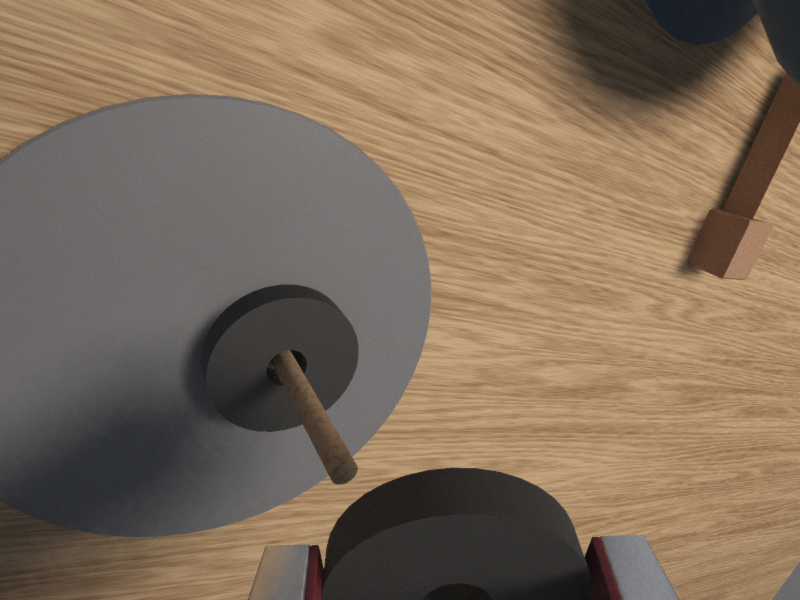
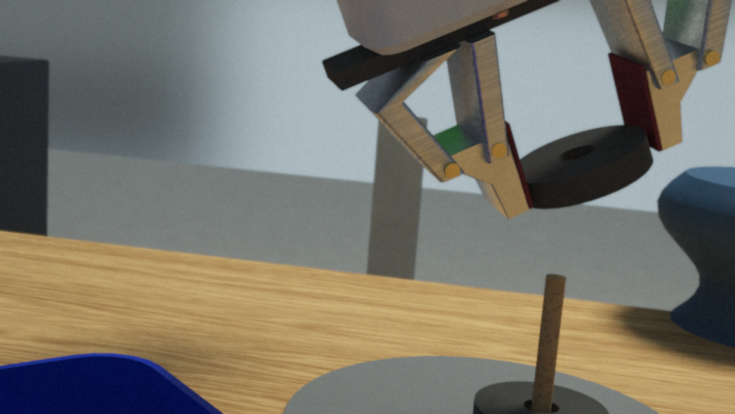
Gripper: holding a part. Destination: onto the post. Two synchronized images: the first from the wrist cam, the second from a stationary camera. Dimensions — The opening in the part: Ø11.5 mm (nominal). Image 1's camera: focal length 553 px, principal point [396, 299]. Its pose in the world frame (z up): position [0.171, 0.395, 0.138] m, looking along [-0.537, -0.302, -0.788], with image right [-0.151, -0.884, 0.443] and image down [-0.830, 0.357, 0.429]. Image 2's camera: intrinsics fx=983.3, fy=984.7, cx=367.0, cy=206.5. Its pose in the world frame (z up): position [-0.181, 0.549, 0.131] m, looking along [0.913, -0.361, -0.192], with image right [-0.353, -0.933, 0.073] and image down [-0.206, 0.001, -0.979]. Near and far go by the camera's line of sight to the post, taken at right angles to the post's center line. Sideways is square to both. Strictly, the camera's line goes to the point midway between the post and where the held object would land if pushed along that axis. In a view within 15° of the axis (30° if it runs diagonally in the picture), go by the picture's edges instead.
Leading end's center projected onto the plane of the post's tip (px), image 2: [573, 272]
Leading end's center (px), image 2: [584, 178]
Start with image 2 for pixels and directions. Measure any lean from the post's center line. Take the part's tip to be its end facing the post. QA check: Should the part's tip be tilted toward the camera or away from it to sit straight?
The tip should be tilted 12° toward the camera.
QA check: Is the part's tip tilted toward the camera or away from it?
The tip is tilted 12° away from the camera.
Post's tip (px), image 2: [556, 276]
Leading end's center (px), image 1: [450, 555]
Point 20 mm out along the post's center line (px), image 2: [563, 214]
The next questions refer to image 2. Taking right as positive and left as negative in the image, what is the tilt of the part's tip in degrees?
23°
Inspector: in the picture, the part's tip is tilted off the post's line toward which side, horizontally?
Right
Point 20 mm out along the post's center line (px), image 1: [383, 544]
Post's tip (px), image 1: [344, 473]
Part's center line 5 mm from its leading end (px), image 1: [453, 582]
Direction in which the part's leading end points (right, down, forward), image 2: [0.35, 0.89, 0.28]
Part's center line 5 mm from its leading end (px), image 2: [580, 164]
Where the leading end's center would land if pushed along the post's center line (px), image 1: [377, 444]
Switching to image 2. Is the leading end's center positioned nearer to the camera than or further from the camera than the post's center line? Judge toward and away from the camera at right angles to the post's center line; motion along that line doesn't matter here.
Further
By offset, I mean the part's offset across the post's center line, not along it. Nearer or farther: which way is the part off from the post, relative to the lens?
Farther
